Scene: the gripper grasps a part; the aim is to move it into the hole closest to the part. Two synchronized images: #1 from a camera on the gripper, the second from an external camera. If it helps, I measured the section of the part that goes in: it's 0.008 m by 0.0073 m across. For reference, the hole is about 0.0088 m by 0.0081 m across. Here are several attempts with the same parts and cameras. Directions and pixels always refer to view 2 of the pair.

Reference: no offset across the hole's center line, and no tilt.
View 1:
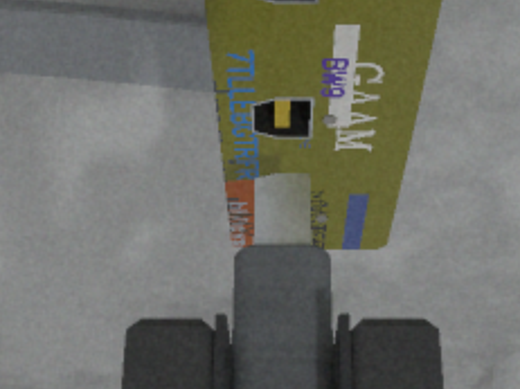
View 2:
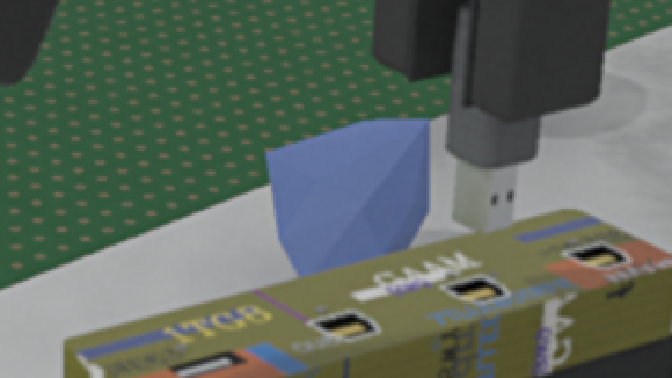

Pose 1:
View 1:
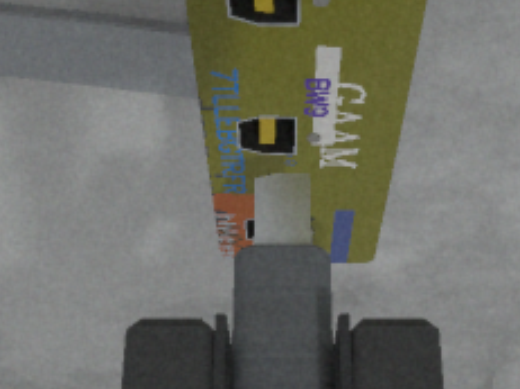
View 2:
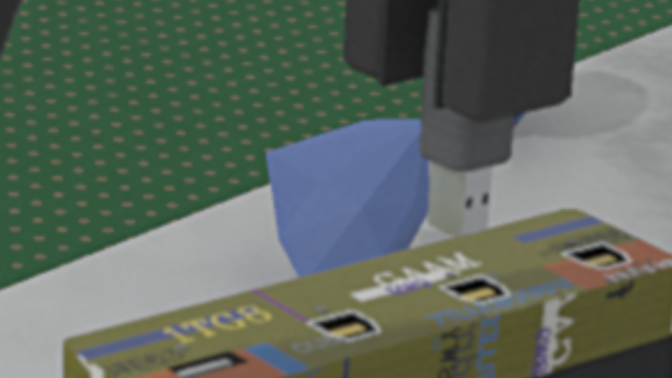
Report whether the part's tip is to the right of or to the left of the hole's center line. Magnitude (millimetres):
Left, 3.9 mm
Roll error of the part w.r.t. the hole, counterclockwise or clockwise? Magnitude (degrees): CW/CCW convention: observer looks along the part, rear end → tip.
0 degrees

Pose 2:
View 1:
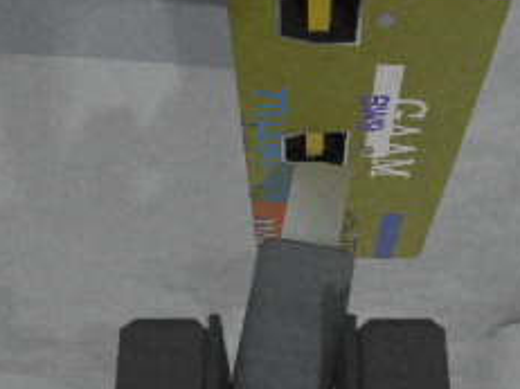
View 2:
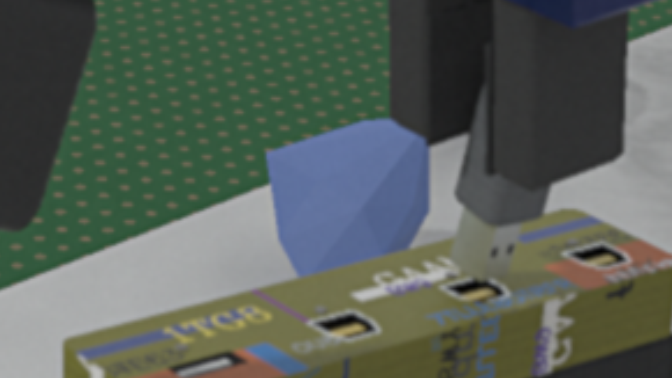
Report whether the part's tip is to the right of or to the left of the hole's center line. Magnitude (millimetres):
Right, 0.1 mm
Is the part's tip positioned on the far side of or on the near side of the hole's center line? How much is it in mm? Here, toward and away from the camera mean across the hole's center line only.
Far side, 1.5 mm
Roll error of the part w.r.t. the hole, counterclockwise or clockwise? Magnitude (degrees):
Clockwise, 1 degree
